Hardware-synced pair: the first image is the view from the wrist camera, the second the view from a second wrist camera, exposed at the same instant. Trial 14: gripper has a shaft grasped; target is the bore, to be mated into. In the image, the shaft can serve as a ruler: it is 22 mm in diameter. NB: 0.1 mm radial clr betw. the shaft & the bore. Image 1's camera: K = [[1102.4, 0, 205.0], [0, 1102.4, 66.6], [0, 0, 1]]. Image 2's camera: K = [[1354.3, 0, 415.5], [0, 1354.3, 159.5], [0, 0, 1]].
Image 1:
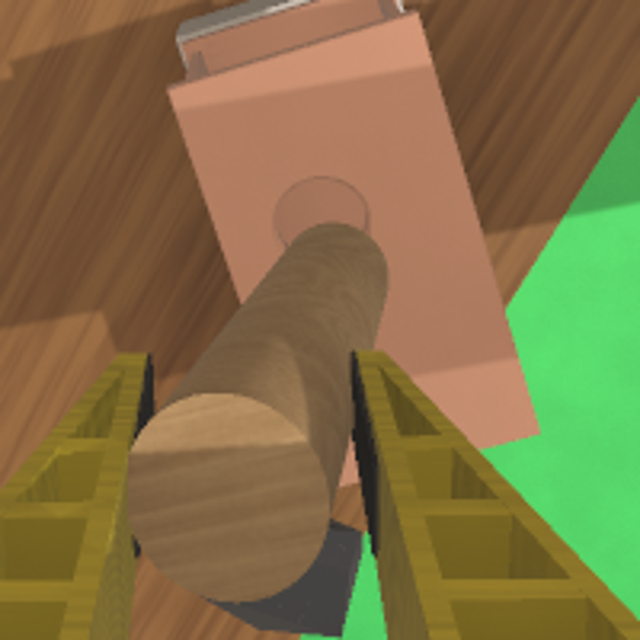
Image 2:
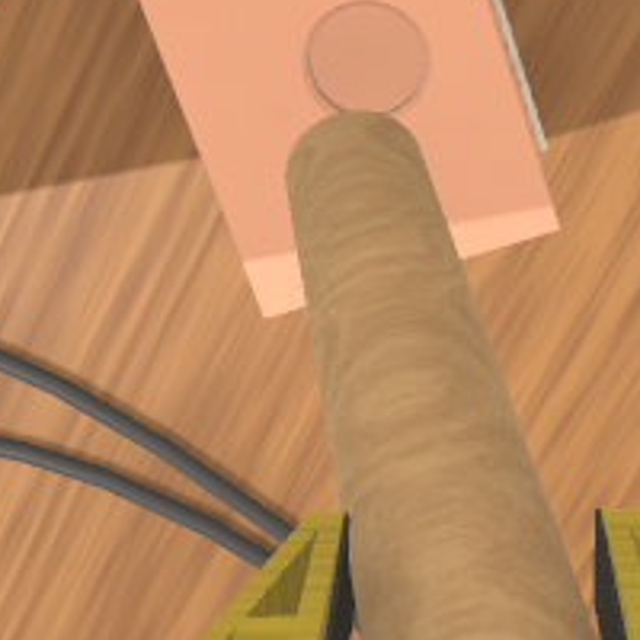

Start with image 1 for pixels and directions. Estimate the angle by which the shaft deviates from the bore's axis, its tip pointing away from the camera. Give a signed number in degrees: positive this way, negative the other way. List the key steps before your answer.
Tip at (334, 276)
50 mm back along its center line: (301, 342)
If it were straight, that would be at (357, 405)
The difference has a component of 64.8 px nearer to the camera
At about 5.79 px/mm, that's 64.8 / 5.79 = 11.2 mm
Its rear end leans asin(11.2 / 50) = 13° that way, so its tip points further from the camera
=> 13

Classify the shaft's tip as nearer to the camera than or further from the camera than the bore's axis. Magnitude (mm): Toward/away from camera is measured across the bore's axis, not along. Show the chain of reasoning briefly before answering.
Image 1: tip at (334, 276), bore at (321, 223)
Image 2: tip at (355, 172), bore at (366, 64)
Let g be the gap along the axis, d the offset away from image 1's camera, and s the offset to the right in image 1
s ≈ 0.8 mm
In image 1 it looks 10.8 mm out along the axis: 0.36 g + 0.93 d = 10.8
In image 2 it looks 17.1 mm out along the axis: 0.23 g - 0.89 d + 0.39 s = 17.1
Solving: g = 47.2 mm, d = -6.7 mm
=> nearer, 6.7 mm
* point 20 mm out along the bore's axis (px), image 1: (327, 255)
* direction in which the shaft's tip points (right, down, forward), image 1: [0.22, -0.02, 0.98]
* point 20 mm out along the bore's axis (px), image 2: (360, 89)
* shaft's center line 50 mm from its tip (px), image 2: (404, 362)
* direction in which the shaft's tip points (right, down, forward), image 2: [-0.16, -0.47, 0.87]
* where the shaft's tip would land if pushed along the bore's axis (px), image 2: (369, 98)
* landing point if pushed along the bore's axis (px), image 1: (320, 197)
